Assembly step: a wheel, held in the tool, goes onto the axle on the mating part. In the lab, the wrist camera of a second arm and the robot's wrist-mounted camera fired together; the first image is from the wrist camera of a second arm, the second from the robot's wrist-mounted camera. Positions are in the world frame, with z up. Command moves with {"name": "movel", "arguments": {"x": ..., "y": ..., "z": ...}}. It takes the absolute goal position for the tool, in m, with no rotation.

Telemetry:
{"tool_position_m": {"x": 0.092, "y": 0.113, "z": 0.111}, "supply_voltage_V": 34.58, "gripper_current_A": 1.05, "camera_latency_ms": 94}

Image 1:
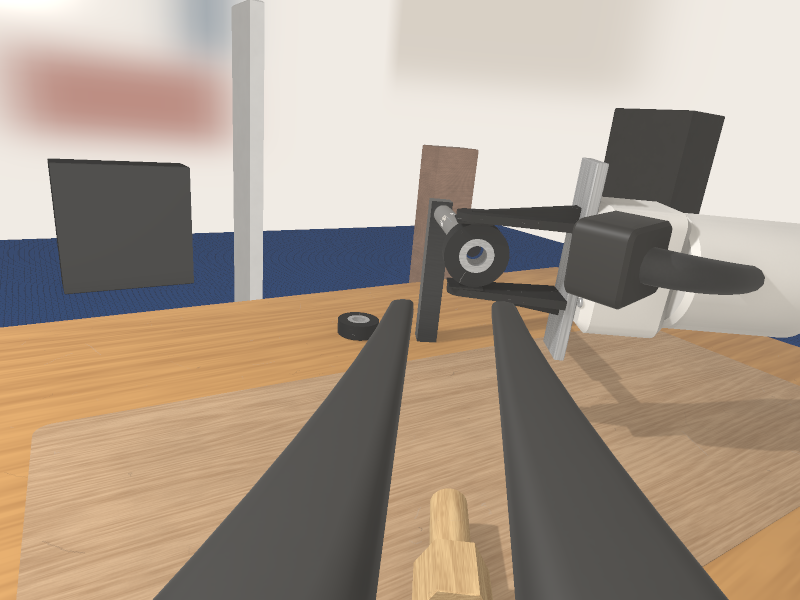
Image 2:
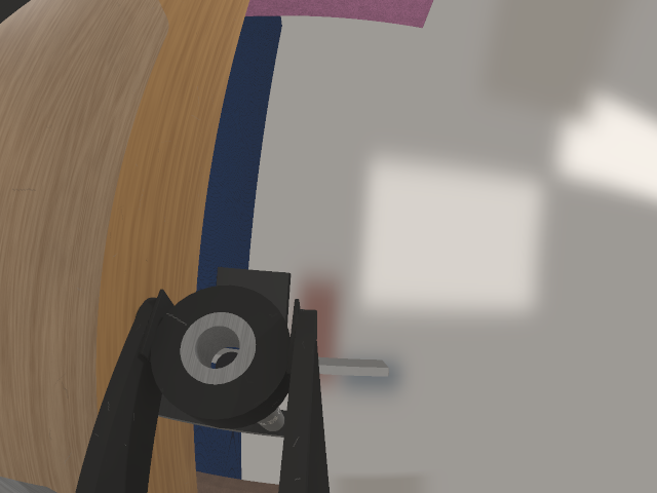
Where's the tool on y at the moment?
0.113
